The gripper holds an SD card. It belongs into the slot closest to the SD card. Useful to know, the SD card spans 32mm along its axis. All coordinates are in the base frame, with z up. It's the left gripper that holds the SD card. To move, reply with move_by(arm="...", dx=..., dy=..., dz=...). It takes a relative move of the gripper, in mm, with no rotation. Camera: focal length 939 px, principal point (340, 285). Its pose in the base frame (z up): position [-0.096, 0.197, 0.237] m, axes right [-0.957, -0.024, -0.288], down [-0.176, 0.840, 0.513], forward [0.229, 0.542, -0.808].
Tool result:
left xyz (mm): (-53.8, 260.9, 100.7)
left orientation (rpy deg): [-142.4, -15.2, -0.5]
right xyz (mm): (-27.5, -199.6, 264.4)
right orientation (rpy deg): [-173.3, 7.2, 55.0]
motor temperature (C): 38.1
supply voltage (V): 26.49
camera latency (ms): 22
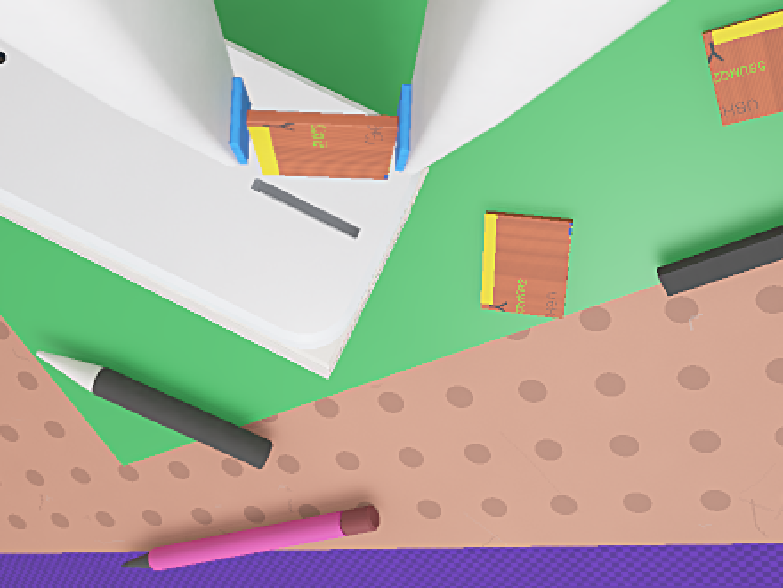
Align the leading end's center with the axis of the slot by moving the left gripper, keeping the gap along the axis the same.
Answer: move_by(arm="left", dx=3.1, dy=2.7, dz=3.4)
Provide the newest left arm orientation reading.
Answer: [-142.4, -15.2, -0.5]
